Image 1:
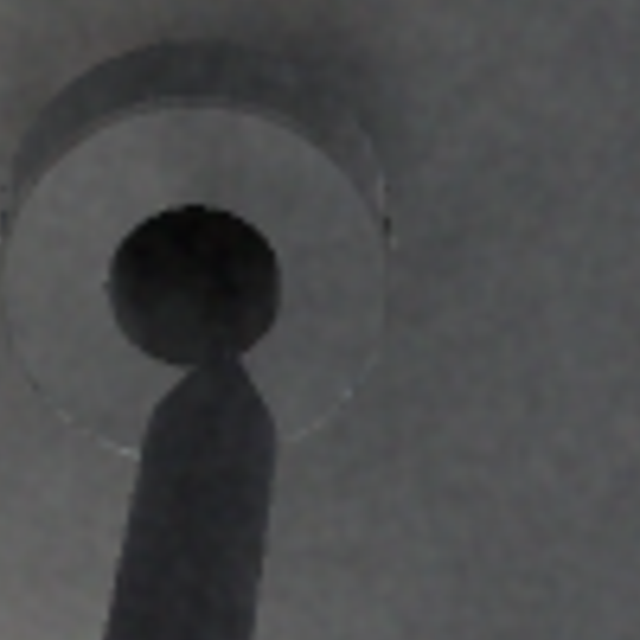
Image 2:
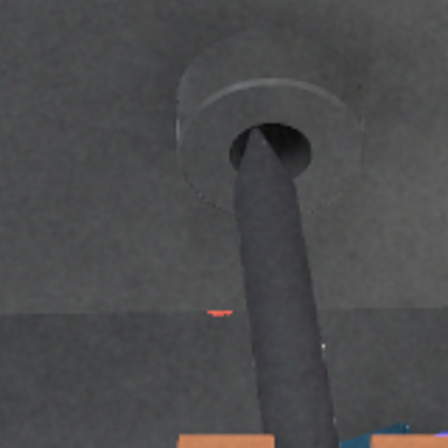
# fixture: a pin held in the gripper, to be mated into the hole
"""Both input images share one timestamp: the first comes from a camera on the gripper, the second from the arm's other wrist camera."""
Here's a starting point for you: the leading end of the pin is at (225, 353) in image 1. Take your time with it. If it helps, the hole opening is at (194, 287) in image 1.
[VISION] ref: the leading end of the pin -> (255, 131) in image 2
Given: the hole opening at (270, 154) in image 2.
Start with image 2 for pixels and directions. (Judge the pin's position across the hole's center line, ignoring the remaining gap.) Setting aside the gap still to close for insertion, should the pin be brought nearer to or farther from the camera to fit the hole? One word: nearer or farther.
farther
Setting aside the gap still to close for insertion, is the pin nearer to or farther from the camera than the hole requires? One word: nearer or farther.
nearer
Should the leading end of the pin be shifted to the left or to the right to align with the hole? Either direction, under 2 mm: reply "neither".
neither
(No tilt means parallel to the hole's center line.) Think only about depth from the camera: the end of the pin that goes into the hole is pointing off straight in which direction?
Away from the camera
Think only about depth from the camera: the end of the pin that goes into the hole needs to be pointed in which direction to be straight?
Toward the camera
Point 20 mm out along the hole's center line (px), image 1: (195, 498)
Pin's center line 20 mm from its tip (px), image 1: (187, 587)
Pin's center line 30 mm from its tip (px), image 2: (293, 392)
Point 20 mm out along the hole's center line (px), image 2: (276, 325)
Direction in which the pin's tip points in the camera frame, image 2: [-0.07, -0.67, 0.74]
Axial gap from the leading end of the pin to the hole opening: 0.2 mm
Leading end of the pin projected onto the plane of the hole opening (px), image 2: (255, 129)
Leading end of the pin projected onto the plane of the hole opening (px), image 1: (225, 351)
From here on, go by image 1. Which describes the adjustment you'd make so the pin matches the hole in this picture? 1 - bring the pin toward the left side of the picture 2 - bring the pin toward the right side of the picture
1
